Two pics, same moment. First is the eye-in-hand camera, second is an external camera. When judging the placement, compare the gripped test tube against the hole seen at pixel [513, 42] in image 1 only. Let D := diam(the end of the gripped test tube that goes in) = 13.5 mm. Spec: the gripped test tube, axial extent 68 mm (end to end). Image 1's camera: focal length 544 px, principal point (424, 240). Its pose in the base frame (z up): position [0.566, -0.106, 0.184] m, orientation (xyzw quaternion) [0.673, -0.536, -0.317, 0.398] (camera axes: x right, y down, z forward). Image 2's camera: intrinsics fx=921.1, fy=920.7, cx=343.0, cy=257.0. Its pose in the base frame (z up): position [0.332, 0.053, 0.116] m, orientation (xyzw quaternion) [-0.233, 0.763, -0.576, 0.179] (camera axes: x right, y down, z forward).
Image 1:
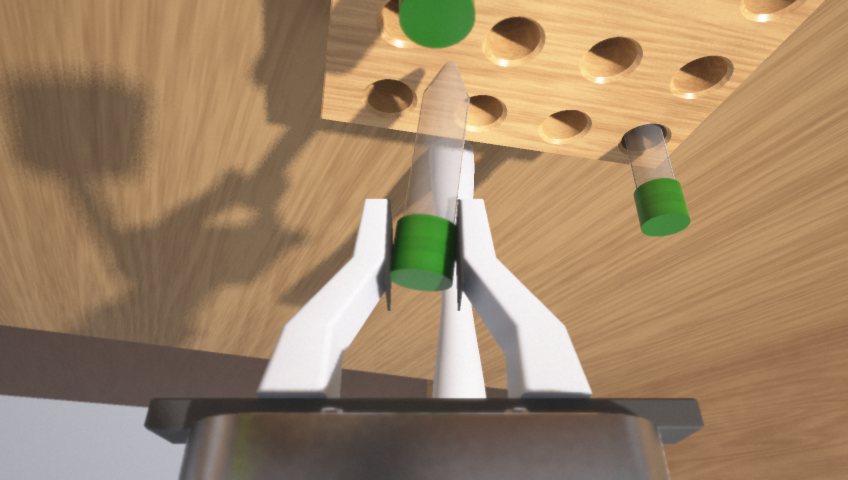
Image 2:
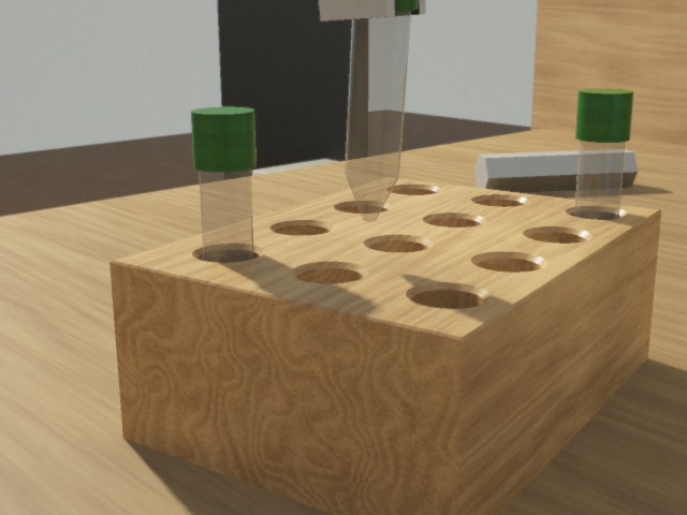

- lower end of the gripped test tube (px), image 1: (450, 65)
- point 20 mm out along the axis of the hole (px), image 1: (519, 91)
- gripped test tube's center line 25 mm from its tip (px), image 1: (440, 136)
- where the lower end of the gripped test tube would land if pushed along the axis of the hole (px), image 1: (449, 38)
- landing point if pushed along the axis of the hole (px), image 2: (369, 261)
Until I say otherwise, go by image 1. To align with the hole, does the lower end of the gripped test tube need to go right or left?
right
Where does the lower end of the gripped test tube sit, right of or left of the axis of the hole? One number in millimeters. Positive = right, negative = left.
-19
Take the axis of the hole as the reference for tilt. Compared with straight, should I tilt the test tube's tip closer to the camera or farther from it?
Farther from the camera.
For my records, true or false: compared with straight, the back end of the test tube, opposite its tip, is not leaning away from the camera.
False
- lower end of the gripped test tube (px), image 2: (369, 219)
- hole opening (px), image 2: (398, 243)
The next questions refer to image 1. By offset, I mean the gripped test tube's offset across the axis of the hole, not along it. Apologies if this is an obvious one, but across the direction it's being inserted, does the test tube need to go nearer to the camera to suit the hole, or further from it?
further
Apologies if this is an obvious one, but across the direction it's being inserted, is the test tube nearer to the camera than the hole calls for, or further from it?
nearer
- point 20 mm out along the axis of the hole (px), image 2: (399, 171)
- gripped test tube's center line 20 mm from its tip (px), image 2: (373, 143)
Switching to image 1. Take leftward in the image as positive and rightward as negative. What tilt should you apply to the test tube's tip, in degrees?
8.3°
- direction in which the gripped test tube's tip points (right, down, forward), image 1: [0.13, -0.91, 0.38]
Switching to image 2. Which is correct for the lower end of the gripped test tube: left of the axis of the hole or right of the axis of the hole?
left
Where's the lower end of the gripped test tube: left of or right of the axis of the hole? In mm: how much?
8 mm left
